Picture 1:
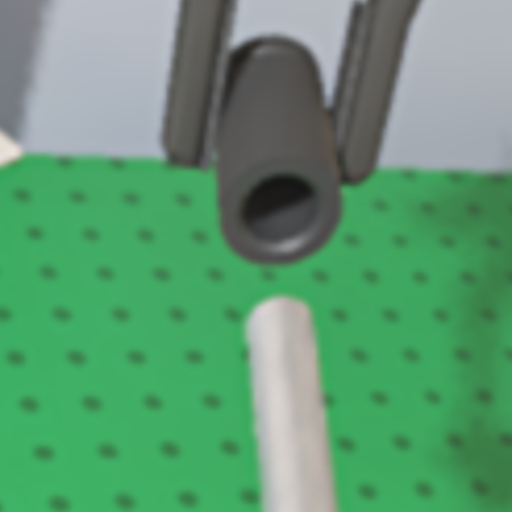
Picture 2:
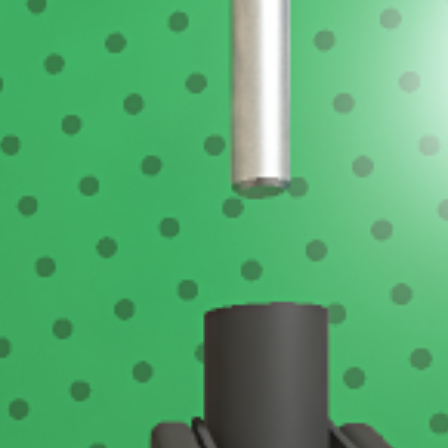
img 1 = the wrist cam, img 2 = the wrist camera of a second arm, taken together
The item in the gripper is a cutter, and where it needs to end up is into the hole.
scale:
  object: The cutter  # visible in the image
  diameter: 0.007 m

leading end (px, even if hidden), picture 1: (279, 320)
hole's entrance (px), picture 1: (280, 213)
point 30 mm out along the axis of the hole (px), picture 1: (301, 385)
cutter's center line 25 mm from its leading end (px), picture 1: (296, 478)
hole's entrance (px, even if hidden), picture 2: (264, 312)
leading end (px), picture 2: (260, 192)
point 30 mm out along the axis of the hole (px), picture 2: (263, 51)
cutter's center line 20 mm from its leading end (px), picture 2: (259, 22)
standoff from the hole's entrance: 14.9 mm
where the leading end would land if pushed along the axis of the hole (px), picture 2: (261, 317)
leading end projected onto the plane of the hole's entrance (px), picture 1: (270, 241)

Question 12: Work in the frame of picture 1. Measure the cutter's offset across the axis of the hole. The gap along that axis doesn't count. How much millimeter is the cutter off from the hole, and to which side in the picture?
1.5 mm to the left

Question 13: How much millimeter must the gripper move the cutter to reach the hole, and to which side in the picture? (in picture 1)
1.5 mm to the right

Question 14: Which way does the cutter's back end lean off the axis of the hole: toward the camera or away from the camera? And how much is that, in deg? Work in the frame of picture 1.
0°

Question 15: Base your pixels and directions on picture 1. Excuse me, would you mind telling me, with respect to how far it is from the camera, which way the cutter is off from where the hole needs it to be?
Too far from the camera

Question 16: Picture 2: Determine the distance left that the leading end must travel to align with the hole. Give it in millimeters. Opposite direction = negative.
-0.4
